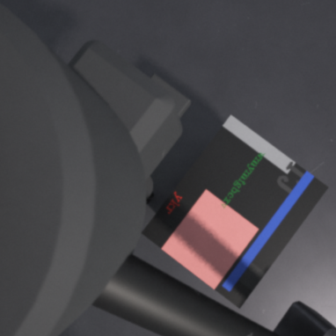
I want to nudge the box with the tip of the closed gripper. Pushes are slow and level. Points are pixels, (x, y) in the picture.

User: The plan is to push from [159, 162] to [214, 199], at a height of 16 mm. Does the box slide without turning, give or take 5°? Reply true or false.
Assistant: true

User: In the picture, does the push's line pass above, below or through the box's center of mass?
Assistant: Through it

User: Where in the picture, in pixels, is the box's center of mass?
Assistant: [228, 207]

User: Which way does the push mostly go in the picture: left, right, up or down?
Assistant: right
